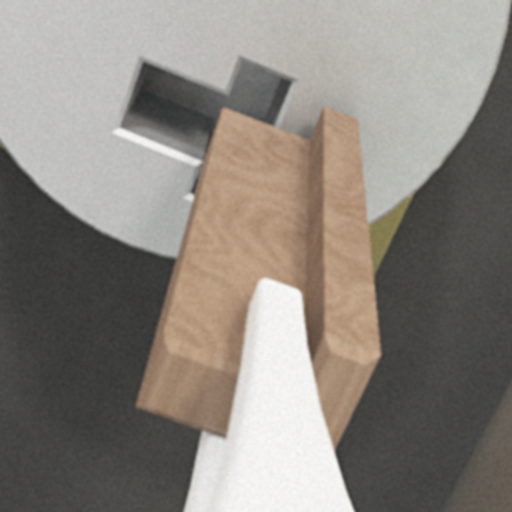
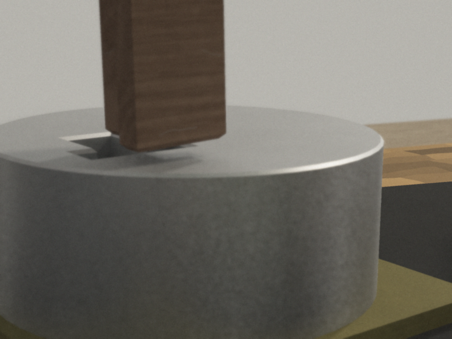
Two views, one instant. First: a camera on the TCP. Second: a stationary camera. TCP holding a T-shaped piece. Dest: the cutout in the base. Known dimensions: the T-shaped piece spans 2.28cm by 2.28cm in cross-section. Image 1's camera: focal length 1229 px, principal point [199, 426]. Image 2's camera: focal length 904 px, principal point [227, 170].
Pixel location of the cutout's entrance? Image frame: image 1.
[197, 123]
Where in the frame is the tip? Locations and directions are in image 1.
[273, 153]
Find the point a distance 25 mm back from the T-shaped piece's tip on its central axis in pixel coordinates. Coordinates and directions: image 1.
[268, 200]
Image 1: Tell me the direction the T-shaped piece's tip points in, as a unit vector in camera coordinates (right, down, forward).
[0.09, -0.49, 0.87]
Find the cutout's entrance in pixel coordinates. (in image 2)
[114, 143]
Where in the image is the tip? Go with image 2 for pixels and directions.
[152, 138]
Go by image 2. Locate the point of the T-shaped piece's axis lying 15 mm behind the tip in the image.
[149, 69]
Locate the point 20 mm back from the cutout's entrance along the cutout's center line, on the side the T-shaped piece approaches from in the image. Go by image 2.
[113, 55]
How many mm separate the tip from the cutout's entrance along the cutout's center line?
3 mm
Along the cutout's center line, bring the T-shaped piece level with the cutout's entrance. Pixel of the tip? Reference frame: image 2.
[152, 152]
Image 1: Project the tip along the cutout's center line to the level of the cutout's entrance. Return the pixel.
[274, 149]
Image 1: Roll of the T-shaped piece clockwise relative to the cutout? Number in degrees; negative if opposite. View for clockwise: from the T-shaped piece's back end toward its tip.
-1.2
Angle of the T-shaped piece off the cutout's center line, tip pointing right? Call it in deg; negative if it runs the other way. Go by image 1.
0.7
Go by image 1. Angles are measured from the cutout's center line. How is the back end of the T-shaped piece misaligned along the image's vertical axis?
Tilted down
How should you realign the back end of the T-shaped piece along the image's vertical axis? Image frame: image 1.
Tilt it up
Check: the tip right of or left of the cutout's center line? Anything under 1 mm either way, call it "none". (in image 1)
right
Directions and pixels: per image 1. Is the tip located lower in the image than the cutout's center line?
yes
